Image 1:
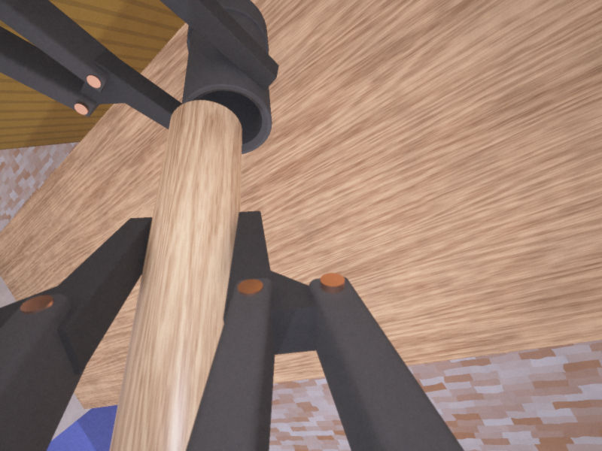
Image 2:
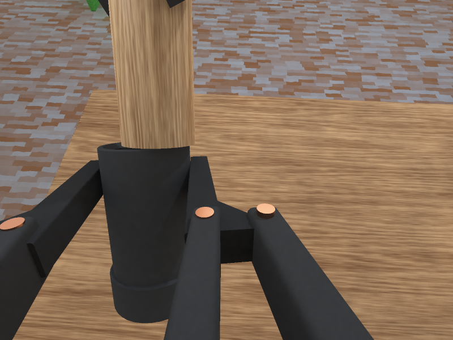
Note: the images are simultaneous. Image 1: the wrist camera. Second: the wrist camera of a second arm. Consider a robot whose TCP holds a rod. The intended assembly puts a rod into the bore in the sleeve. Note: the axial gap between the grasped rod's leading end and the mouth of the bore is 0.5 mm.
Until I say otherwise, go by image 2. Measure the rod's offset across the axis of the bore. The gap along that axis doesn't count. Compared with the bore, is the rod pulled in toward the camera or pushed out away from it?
Pulled in
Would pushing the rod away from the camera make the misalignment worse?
No
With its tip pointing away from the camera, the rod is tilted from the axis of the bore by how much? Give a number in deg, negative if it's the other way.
1
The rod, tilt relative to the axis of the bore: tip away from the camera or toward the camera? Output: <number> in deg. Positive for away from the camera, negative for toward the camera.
1
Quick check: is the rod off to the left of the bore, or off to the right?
It's off to the right.
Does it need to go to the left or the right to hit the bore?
left
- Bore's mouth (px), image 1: [227, 124]
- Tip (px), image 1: [207, 129]
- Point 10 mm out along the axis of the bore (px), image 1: [227, 143]
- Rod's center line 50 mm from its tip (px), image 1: [195, 247]
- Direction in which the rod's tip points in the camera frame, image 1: [-0.08, -0.85, 0.52]
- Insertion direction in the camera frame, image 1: [-0.11, -0.84, 0.53]
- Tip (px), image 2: [159, 143]
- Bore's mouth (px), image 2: [145, 144]
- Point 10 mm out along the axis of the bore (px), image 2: [142, 117]
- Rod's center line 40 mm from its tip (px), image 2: [152, 22]
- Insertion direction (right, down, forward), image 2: [0.02, 0.98, 0.22]
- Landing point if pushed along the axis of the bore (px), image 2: [159, 145]
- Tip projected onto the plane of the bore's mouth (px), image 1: [207, 128]
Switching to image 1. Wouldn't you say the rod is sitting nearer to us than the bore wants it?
No
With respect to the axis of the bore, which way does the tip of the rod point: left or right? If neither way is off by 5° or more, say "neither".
neither
